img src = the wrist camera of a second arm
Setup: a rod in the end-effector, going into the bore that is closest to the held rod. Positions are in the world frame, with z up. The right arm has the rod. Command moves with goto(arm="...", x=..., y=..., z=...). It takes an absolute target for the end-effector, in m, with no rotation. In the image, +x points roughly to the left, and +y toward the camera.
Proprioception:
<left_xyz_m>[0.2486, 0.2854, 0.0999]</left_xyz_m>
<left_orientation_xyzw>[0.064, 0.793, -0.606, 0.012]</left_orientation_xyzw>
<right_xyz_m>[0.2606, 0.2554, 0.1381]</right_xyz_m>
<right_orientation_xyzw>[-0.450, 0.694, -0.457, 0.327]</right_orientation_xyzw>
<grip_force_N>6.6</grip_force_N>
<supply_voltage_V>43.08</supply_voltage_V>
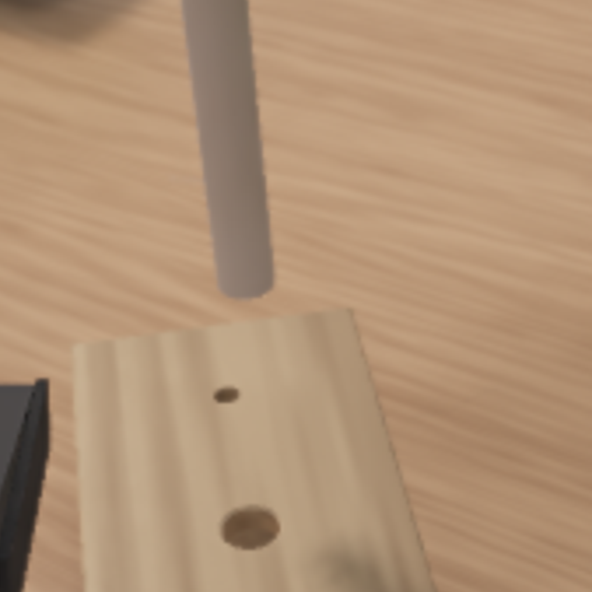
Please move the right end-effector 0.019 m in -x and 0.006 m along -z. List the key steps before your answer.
Now at [0.2606, 0.2554, 0.1381]
Move by [-0.0190, 0.0000, -0.0060]
x: 0.2606 - 0.0190 = 0.2416
y: 0.2554 + 0.0000 = 0.2554
z: 0.1381 - 0.0060 = 0.1321
Answer: goto(arm="right", x=0.2416, y=0.2554, z=0.1321)

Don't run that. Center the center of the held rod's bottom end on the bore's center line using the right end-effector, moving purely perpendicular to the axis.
goto(arm="right", x=0.2629, y=0.2613, z=0.1381)
